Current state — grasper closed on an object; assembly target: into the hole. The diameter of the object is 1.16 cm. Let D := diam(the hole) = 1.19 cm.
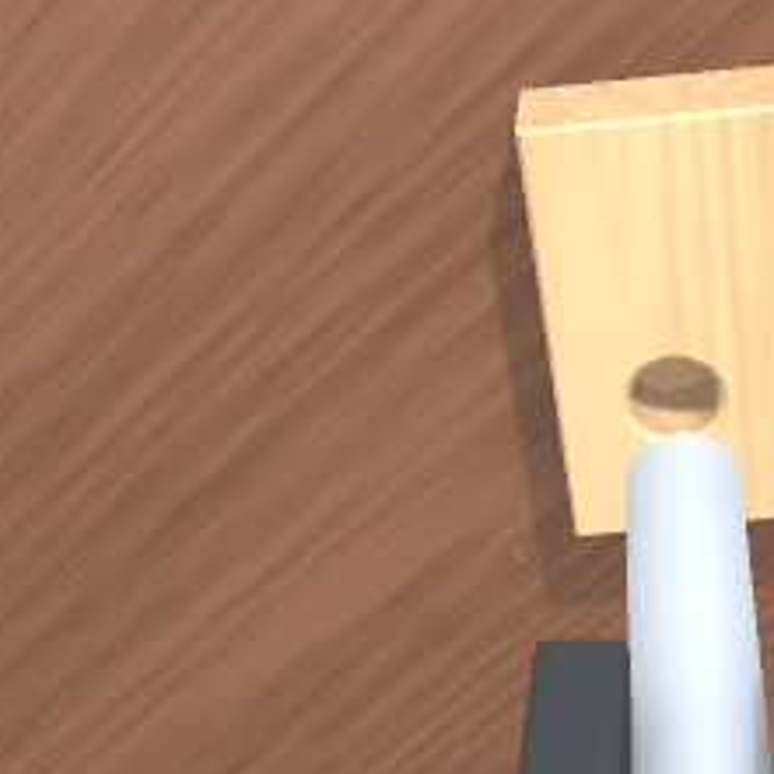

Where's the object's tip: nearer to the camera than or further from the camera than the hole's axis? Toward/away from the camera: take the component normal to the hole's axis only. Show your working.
Leading end at (682,469), hole at (675,402)
Gap along the axis ≈ 42.2 mm
Pushed straight in, it lands at (670,280)
Its miss has a component of 122.2 px nearer to the camera
Scale that way ≈ 6.91 px/mm
Offset = 122.2 / 6.91 = 17.7 mm
So: nearer
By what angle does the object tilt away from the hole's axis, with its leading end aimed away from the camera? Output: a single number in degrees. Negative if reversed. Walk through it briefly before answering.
If it were straight, the object would be seen about 34° from end-on
It's seen about 38° from end-on
Its back end leans 38 - 34 = 4° further from the camera, so its leading end points nearer to the camera
So: -4
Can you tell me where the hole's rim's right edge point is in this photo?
(720,399)
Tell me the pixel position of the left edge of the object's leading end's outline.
(641,471)
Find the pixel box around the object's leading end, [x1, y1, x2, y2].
[641, 436, 723, 500]
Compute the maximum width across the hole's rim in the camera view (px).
92 px
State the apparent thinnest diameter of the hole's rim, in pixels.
78 px
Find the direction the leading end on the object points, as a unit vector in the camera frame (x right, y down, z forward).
[-0.03, -0.58, 0.81]
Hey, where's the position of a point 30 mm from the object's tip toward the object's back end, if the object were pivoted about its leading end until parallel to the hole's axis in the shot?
(695,662)
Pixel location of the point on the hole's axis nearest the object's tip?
(687,606)
